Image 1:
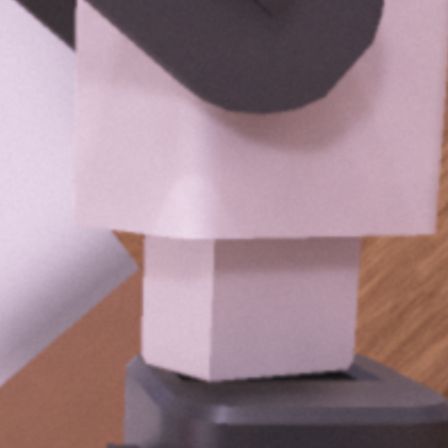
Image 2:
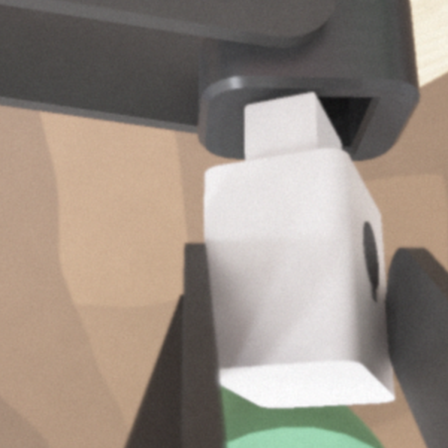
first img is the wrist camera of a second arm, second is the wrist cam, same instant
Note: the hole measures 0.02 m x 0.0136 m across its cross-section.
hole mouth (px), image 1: (267, 368)
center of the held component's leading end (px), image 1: (246, 366)
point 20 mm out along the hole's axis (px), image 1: (276, 186)
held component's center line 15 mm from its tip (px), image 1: (253, 223)
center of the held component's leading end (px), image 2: (294, 122)
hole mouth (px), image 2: (324, 126)
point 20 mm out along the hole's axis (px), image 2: (330, 228)
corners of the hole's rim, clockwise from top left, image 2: (295, 98), (374, 100), (351, 151), (280, 150)
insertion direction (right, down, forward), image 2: [0.02, -0.93, 0.37]
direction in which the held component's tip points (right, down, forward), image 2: [0.02, -0.93, 0.37]
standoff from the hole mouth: 1.3 mm
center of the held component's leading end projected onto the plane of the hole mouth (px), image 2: (294, 115)
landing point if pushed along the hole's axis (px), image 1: (246, 378)
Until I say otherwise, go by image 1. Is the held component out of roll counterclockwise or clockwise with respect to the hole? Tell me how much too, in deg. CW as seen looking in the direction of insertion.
24 degrees counterclockwise
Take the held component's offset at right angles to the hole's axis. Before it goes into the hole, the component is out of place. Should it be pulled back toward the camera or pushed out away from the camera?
Pushed out
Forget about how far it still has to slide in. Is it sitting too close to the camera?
Yes
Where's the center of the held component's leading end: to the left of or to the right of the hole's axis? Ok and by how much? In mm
2.2 mm left
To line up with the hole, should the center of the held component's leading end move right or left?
right
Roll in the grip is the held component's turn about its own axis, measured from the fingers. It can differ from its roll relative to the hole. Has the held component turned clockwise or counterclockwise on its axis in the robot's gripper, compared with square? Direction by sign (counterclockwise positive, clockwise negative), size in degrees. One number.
24
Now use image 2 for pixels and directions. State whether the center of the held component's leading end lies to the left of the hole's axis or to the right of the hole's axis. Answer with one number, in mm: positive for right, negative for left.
-5.4
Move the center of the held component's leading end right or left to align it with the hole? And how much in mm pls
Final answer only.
5.4 mm right
